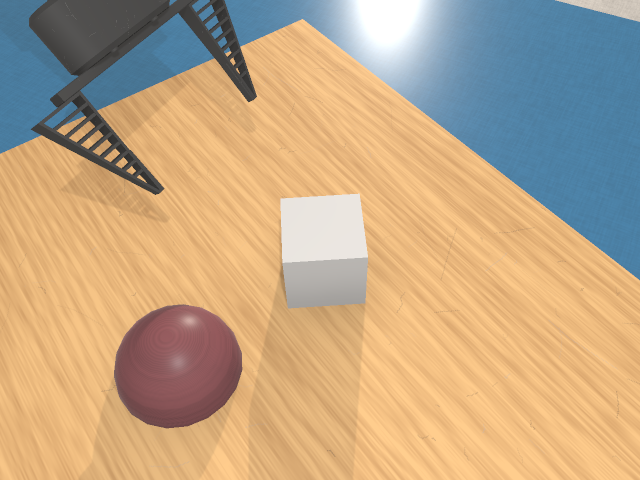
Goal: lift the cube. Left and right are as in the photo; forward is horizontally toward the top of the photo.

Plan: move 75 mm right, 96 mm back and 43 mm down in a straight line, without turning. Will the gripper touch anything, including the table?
Yes.
